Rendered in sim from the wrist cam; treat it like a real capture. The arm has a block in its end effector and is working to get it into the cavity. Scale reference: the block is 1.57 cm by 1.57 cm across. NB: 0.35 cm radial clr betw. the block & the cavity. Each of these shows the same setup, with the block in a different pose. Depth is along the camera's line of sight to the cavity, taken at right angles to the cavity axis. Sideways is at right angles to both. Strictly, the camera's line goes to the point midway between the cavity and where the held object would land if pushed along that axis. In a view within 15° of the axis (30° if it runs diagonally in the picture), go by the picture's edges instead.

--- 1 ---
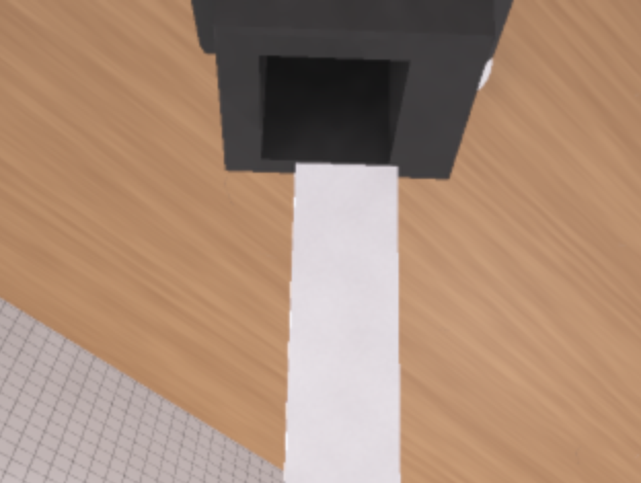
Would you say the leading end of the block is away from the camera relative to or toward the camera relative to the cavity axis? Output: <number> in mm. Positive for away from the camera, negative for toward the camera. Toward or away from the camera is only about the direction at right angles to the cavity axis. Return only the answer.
4.8

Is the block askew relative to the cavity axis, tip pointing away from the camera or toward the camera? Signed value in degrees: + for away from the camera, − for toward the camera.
0
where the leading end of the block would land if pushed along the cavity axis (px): [343, 135]

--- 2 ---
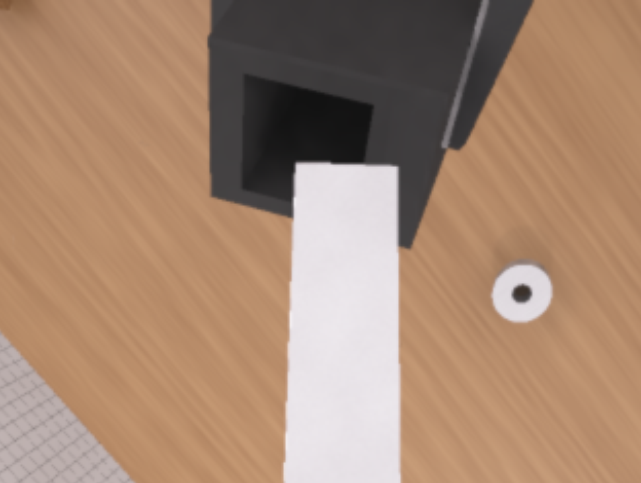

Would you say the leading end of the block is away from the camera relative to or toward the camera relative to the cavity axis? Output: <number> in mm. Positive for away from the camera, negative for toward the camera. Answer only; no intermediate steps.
-6.0

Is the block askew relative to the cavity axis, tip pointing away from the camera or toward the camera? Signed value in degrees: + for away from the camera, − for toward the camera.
-11
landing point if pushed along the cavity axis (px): [362, 149]

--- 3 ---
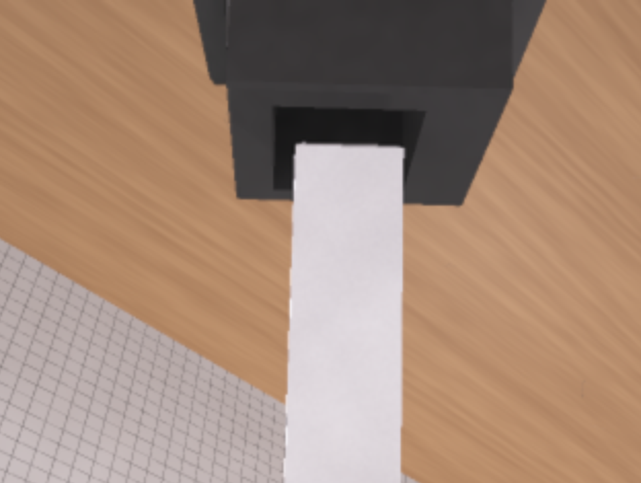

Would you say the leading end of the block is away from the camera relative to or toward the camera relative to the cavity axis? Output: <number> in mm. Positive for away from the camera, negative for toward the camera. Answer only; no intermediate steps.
-3.1

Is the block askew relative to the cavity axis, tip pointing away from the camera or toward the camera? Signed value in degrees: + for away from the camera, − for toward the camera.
0
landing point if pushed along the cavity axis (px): [345, 142]

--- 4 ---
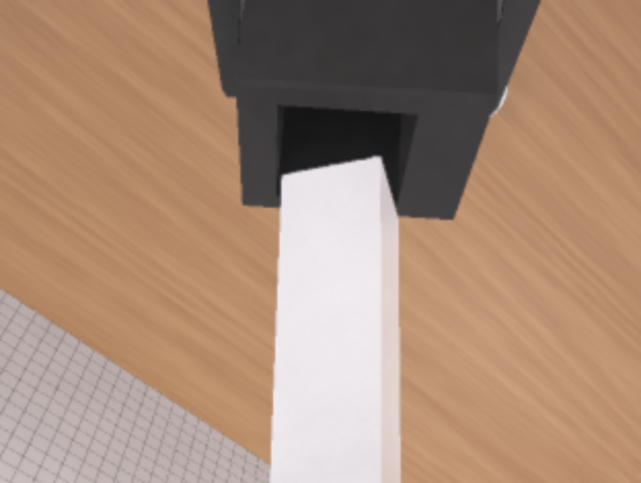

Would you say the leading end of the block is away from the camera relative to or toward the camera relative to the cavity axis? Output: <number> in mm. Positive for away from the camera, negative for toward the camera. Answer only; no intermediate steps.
-4.3

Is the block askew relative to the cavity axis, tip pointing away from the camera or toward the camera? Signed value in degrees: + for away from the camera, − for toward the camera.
0
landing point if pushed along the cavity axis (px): [345, 140]

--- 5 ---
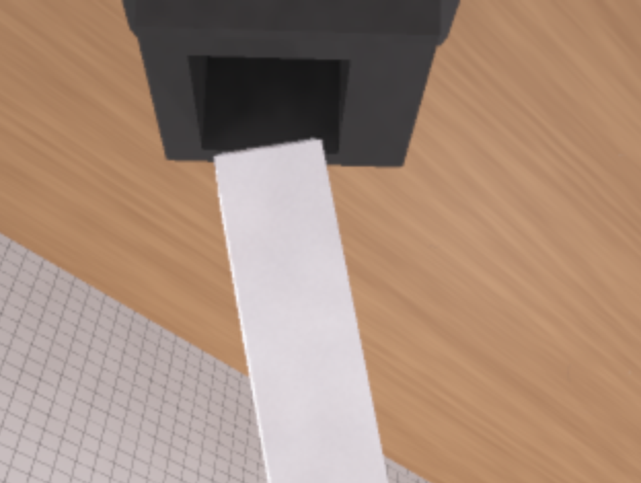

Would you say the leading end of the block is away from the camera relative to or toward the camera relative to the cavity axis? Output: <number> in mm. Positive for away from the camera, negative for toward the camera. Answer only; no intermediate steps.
2.9

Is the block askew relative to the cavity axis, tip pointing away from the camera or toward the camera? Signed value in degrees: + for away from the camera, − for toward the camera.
0
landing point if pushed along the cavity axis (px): [269, 121]

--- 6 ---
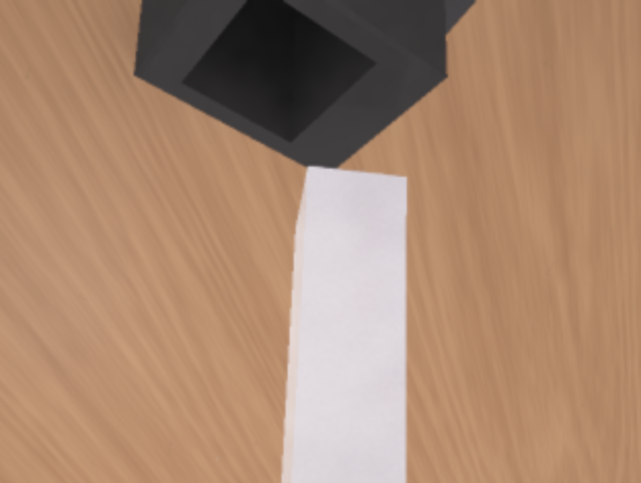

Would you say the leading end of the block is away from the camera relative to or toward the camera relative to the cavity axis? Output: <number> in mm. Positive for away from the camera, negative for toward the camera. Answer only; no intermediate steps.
9.9

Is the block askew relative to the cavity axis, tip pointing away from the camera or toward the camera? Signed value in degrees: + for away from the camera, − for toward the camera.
2
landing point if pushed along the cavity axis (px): [349, 118]

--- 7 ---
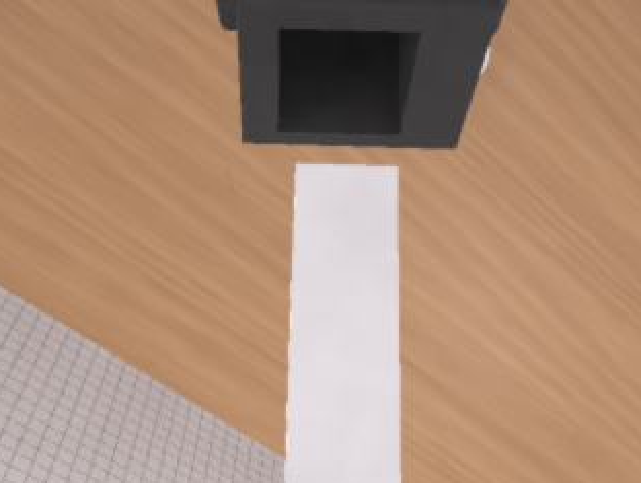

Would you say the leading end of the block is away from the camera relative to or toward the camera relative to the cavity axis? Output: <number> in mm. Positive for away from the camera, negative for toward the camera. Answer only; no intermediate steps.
0.0

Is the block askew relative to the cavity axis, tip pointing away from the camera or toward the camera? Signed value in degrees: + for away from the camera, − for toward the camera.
0
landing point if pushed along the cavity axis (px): [343, 85]

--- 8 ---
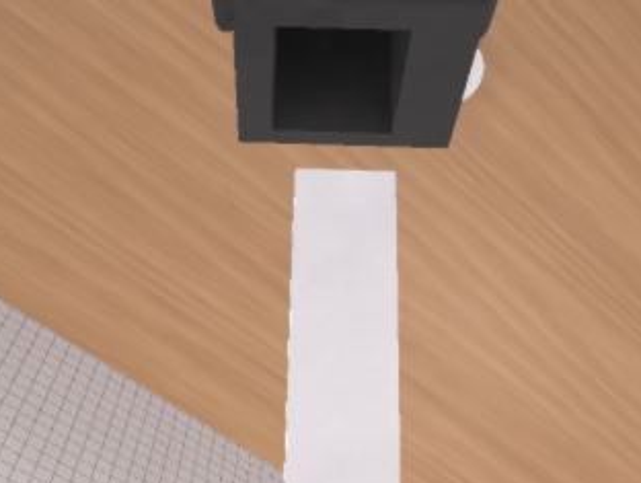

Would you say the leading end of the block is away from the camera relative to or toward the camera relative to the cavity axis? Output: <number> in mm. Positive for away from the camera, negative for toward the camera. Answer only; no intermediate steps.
0.2

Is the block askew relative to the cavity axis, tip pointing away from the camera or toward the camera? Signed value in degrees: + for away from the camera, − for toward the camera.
0
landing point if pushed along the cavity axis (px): [342, 84]
